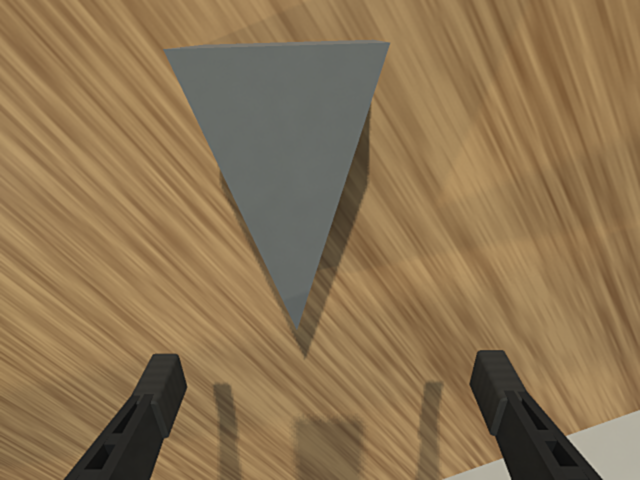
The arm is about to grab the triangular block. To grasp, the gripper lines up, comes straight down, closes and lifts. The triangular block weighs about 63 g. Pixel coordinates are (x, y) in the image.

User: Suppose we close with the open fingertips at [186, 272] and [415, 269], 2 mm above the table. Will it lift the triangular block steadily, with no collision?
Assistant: Yes
